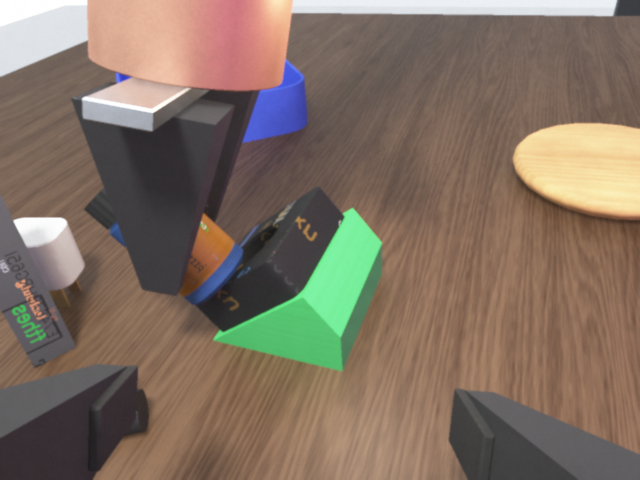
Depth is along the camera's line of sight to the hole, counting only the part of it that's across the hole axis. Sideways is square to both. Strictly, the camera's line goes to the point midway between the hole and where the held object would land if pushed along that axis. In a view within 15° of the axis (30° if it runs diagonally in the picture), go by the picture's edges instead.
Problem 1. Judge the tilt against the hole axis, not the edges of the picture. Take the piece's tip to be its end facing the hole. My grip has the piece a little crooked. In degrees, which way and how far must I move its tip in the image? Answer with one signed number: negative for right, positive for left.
4°
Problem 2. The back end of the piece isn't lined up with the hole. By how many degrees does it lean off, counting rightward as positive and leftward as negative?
-4°
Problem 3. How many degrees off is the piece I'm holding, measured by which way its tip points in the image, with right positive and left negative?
4°
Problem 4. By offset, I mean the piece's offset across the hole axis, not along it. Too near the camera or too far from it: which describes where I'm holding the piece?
Too near the camera.
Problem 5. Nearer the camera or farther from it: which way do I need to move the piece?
Farther from it.
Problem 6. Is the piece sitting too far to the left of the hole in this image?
Yes
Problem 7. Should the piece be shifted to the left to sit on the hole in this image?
No
